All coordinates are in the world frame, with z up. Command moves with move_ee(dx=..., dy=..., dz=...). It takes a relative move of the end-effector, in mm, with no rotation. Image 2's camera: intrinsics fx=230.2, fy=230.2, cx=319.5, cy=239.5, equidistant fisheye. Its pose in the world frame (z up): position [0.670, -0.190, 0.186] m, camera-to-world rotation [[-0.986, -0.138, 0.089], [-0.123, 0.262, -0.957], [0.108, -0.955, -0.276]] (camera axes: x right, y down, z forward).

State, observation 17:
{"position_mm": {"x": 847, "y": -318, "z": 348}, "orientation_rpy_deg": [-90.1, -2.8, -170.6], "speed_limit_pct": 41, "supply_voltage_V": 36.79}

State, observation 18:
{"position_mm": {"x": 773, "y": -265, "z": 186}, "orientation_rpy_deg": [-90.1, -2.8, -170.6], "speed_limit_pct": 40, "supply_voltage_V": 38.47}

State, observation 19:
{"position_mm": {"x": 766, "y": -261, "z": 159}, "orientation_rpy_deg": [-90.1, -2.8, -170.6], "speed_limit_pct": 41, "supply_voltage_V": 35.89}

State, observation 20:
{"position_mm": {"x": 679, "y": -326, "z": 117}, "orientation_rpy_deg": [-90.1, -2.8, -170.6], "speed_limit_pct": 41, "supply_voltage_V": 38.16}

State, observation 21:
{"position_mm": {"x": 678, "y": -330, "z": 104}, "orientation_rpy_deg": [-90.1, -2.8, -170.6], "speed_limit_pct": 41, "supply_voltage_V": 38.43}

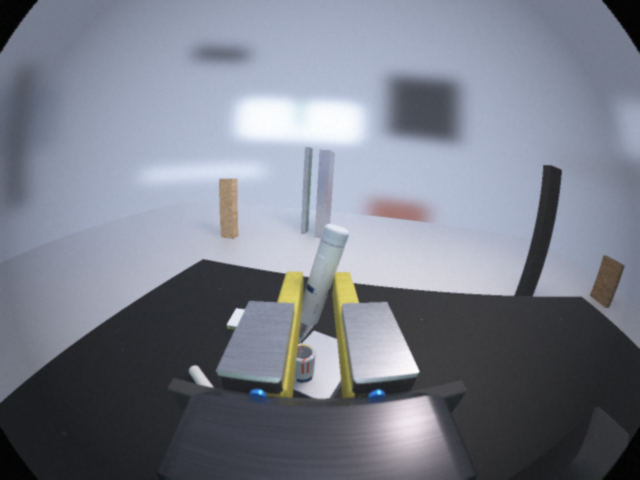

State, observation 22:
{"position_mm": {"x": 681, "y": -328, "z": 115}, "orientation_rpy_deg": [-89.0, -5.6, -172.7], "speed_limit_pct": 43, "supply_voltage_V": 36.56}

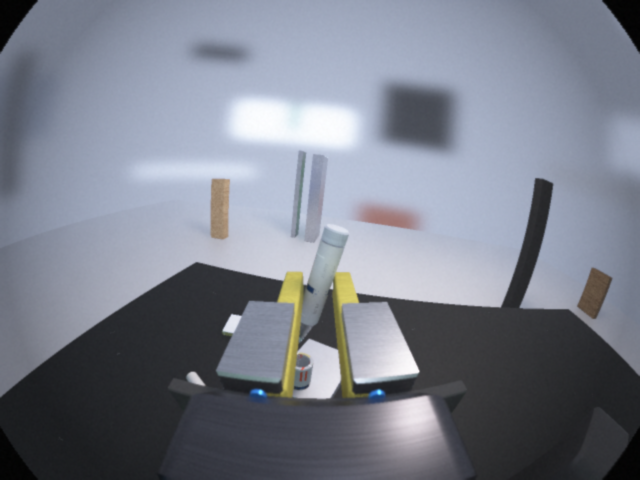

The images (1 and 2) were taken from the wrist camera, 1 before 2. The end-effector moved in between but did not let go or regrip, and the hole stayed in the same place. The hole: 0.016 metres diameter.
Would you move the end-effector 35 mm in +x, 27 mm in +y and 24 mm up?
move_ee(dx=35, dy=27, dz=24)
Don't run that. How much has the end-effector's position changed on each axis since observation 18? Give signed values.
{"x": -92, "y": -63, "z": -71}
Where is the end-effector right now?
{"x": 681, "y": -328, "z": 115}
